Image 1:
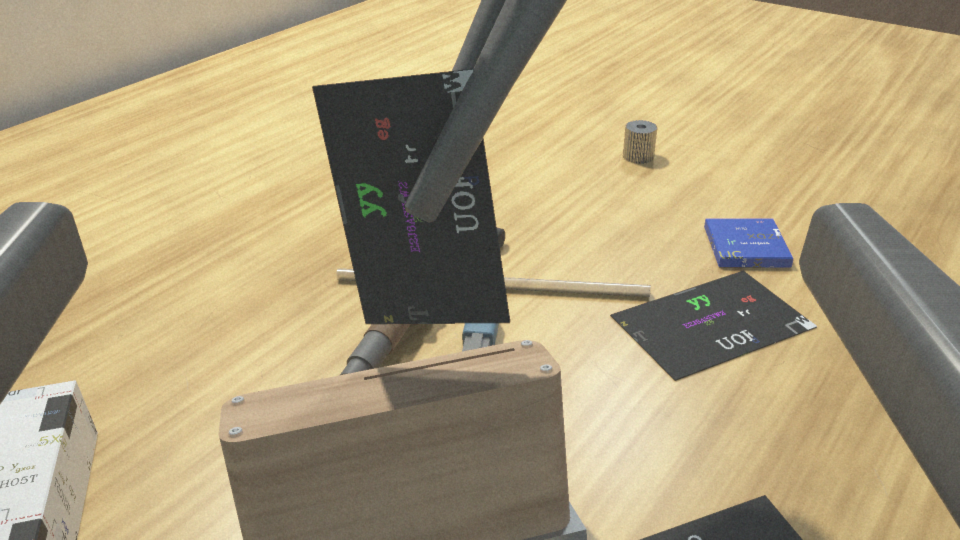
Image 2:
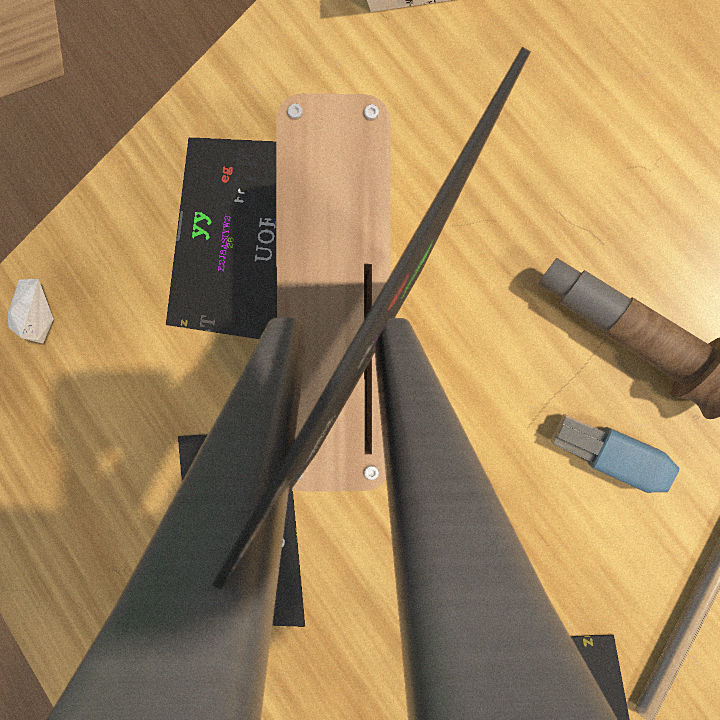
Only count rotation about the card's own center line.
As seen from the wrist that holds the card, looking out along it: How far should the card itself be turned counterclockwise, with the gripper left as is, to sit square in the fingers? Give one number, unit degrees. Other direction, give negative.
30
